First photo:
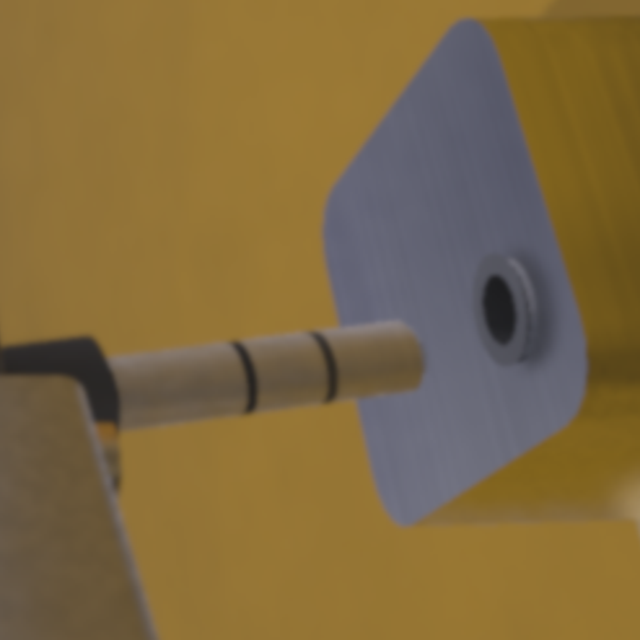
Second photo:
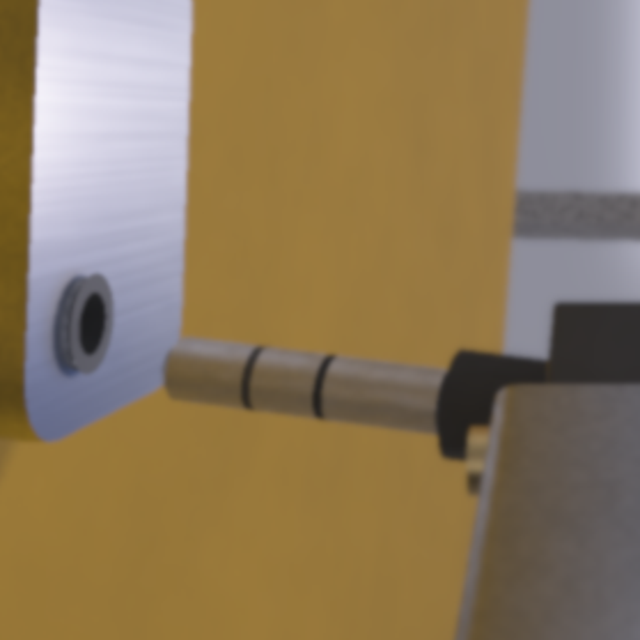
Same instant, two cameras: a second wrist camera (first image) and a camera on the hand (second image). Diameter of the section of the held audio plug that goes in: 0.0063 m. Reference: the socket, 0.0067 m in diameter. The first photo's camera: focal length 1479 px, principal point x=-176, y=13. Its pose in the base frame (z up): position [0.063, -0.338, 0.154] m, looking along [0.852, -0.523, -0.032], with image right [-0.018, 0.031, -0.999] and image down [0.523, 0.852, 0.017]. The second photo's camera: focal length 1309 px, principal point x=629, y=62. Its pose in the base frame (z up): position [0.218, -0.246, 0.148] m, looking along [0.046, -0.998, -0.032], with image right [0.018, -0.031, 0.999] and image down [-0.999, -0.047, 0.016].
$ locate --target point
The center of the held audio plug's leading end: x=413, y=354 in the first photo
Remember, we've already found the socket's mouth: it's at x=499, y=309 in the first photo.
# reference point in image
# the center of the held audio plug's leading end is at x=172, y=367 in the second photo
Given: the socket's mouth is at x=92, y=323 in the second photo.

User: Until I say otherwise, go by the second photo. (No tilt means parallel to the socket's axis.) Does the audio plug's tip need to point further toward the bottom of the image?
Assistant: Yes
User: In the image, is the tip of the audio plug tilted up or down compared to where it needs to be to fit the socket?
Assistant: up
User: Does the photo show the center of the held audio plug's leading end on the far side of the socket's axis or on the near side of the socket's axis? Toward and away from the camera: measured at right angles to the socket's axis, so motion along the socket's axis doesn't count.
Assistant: Near side
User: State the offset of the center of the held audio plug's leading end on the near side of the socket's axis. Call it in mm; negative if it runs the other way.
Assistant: 4.6
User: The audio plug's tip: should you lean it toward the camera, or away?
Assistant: toward
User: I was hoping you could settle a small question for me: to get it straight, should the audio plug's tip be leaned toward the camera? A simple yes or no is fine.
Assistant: Yes
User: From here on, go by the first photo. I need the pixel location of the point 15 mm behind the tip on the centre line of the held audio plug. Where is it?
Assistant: x=257, y=375
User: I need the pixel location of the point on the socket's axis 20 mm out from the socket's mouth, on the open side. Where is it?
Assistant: x=290, y=314
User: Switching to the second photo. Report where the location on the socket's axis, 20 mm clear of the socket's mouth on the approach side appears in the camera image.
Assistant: x=277, y=327
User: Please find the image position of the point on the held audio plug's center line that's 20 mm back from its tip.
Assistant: x=358, y=391
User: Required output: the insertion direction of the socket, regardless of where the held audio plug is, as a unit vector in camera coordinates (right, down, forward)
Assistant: [-1.00, -0.02, 0.03]
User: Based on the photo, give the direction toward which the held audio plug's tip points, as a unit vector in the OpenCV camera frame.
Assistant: [-0.98, -0.08, 0.16]
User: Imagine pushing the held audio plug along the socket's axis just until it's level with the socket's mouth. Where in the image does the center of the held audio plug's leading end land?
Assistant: x=68, y=364
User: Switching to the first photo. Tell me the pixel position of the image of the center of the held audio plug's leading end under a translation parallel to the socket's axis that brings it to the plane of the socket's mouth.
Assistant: x=530, y=351
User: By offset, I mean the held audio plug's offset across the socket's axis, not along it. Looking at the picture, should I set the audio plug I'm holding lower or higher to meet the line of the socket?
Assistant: higher
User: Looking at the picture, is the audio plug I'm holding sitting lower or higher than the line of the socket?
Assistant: lower
